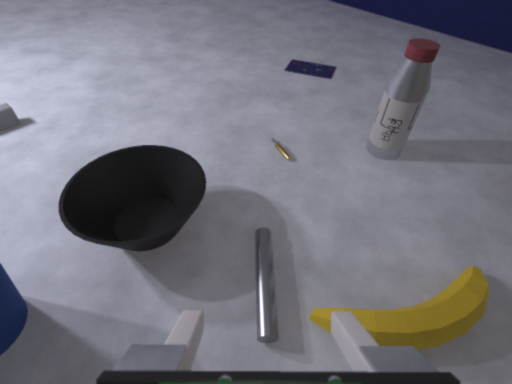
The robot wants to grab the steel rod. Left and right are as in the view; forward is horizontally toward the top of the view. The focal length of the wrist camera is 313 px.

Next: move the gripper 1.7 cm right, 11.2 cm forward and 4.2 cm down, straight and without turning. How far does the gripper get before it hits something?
All the way
